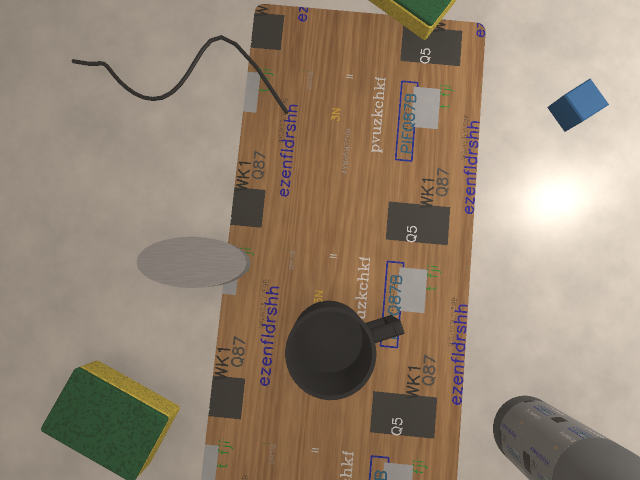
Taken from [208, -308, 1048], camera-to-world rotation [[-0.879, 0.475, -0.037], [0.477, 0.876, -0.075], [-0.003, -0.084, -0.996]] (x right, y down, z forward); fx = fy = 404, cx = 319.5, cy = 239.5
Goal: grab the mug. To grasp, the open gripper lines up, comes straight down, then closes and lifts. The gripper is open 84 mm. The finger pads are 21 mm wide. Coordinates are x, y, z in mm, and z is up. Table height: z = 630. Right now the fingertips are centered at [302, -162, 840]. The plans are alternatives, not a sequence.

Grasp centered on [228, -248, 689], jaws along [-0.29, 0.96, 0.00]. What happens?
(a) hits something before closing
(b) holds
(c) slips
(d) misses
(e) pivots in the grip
b

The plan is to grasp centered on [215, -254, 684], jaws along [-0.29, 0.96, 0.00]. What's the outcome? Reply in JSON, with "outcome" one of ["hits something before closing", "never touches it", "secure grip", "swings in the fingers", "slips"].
{"outcome": "secure grip"}

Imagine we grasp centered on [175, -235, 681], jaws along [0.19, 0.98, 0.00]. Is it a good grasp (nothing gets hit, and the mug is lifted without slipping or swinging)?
Yes

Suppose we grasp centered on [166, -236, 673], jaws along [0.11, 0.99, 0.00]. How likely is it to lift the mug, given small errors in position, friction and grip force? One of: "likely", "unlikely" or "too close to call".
likely

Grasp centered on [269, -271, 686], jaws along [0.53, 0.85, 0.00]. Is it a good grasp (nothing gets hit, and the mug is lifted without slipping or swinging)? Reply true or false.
false

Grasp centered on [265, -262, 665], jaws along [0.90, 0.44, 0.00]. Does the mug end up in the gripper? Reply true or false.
false

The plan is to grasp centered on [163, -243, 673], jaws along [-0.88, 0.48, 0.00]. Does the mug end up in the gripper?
No

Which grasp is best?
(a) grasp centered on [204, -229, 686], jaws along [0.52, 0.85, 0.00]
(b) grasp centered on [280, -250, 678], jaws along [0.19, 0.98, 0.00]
(a)

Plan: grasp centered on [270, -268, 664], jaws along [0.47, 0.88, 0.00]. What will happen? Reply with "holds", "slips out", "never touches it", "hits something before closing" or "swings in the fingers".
slips out

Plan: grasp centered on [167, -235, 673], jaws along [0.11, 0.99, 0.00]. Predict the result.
It's held firmly, and lifts cleanly.
